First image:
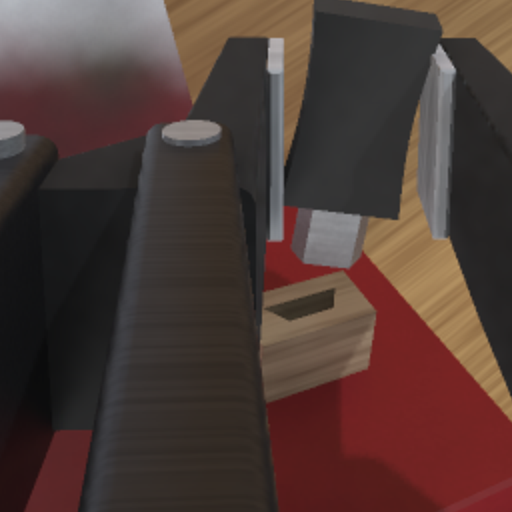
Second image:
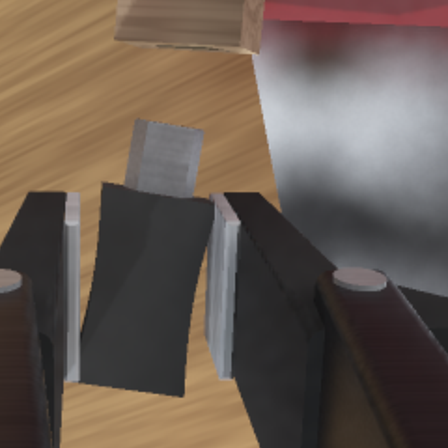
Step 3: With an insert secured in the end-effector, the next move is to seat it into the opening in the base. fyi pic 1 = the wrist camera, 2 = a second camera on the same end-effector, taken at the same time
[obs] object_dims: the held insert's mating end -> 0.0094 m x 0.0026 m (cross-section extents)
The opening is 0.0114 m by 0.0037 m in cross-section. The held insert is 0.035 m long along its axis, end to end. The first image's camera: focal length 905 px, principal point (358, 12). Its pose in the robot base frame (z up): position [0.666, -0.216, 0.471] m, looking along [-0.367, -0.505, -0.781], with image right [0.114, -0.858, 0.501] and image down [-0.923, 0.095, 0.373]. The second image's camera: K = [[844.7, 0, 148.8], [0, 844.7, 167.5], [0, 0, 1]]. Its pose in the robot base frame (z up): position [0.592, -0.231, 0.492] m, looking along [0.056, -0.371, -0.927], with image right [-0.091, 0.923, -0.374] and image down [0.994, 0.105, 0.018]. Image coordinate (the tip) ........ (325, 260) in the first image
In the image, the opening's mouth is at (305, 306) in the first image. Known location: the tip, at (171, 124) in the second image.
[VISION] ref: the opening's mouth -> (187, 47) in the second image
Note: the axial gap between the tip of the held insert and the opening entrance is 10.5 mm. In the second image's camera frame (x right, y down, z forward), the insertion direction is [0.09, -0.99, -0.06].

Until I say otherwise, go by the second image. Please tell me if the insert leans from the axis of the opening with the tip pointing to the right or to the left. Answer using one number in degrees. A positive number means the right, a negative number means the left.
5

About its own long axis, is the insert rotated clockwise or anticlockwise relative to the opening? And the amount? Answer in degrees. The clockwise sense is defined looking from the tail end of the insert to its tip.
Clockwise, 27 degrees

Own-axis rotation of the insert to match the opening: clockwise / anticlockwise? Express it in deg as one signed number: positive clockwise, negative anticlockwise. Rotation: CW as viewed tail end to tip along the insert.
-27

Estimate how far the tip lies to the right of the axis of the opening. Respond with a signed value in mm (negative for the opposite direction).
-1.2

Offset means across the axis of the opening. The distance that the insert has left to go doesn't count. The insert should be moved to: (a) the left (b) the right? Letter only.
b

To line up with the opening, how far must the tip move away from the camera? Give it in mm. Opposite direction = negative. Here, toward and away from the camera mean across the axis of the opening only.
3.7

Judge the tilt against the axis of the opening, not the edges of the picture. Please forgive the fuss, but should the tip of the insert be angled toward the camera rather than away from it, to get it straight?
No

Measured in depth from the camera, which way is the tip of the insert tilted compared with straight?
Toward the camera
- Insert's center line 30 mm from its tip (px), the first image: (369, 51)
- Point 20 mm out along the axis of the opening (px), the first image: (319, 183)
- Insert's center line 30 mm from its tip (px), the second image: (132, 345)
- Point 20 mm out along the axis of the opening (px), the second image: (173, 195)
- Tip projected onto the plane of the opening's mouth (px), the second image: (178, 44)
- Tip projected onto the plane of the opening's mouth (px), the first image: (317, 324)
